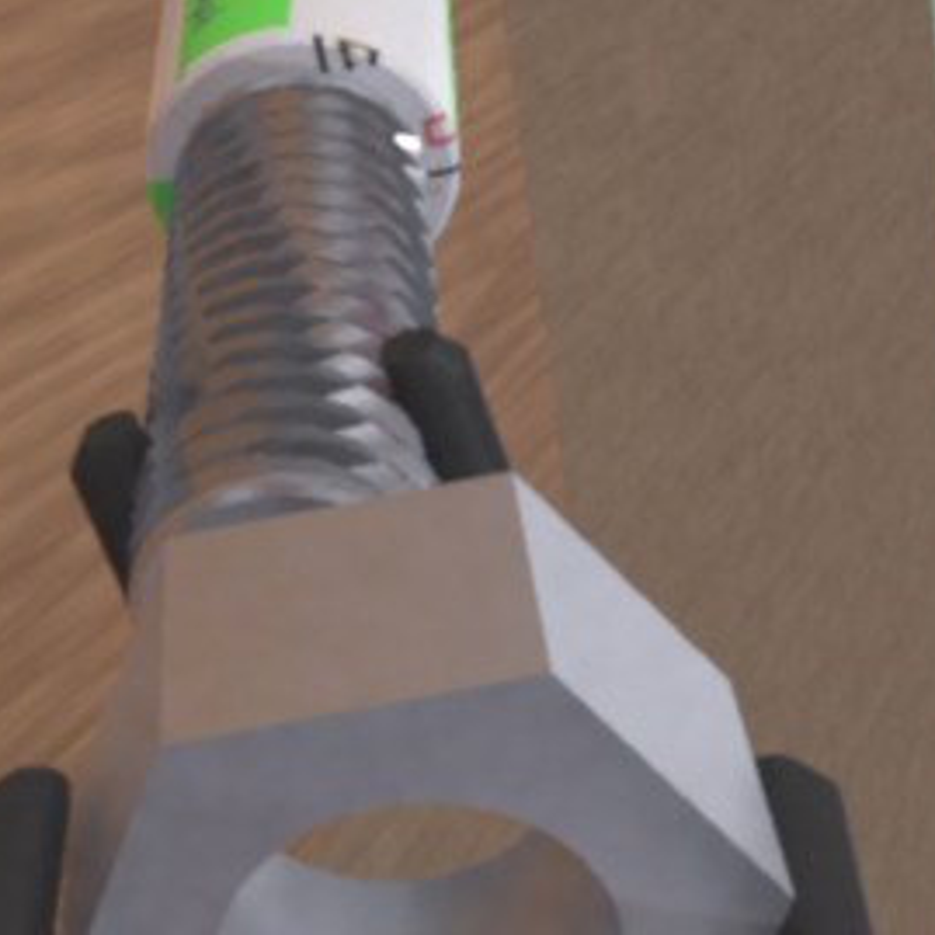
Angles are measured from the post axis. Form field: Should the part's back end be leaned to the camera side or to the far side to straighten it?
The back end should be leaned 6° to the far side.
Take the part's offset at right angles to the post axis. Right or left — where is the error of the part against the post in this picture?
Right
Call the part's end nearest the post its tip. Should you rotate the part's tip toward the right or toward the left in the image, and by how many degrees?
Toward the right, 3°
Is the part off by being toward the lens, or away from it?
Toward the lens, 1.4 mm.
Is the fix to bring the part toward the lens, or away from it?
Away from the lens, 1.4 mm.
